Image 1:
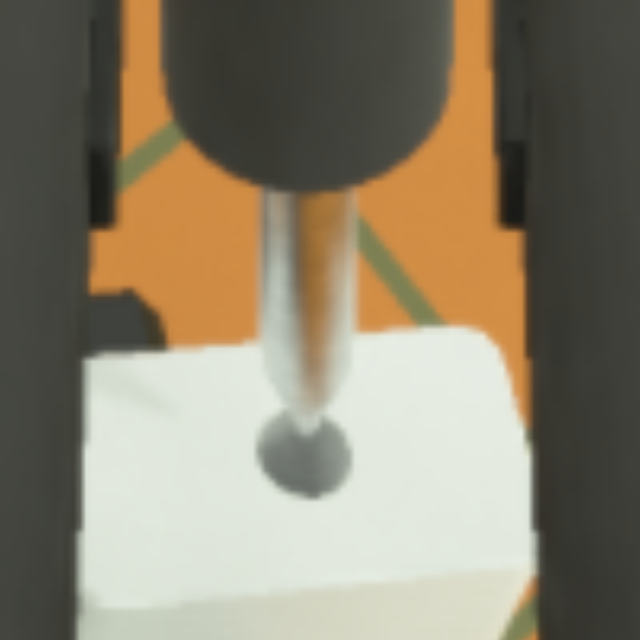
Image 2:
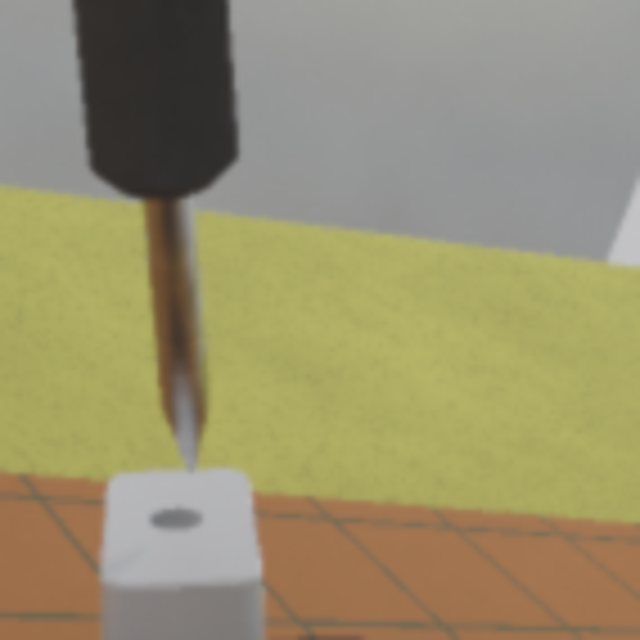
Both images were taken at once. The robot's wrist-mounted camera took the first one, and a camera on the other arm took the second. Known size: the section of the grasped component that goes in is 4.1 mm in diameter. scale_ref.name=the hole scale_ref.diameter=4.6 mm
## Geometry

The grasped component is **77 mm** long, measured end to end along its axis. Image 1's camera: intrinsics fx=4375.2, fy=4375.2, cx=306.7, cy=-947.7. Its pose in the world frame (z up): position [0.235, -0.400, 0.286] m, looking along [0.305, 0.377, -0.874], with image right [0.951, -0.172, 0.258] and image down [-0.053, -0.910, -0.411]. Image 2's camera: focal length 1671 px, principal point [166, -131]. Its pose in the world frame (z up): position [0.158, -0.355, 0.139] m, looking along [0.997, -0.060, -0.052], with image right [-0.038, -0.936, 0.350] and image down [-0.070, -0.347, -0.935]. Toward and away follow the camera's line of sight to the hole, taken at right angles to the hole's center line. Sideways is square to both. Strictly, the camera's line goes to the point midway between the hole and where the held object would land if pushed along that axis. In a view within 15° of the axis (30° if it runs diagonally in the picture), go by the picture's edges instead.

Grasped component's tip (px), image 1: [307, 431]
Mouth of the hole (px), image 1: [304, 453]
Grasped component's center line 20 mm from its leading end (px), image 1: [307, 179]
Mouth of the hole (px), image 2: [176, 518]
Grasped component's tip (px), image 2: [191, 470]
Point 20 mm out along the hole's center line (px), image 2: [168, 279]
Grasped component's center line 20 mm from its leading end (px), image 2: [172, 248]
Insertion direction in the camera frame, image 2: [0.03, 1.00, 0.01]
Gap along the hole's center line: 5 mm
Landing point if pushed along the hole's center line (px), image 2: [193, 524]
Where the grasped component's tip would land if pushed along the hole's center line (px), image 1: [284, 482]
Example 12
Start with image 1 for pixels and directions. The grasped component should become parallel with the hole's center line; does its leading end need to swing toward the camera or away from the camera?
Toward
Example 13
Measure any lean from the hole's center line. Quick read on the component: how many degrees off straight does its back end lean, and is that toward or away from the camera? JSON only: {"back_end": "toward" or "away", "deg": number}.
{"back_end": "toward", "deg": 5}
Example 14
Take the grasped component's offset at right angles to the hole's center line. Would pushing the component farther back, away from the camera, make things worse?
No
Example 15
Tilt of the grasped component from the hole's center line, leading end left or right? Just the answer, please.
Right
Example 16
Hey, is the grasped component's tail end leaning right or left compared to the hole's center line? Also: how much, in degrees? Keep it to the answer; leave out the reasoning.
Left, 12 deg
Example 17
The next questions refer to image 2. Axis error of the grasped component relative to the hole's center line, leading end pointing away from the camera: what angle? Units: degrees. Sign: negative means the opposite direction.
13
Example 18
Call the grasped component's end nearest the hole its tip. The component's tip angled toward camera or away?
away
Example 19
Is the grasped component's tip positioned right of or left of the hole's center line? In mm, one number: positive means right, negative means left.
1
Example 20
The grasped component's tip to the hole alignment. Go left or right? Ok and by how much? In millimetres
Left, 1 mm
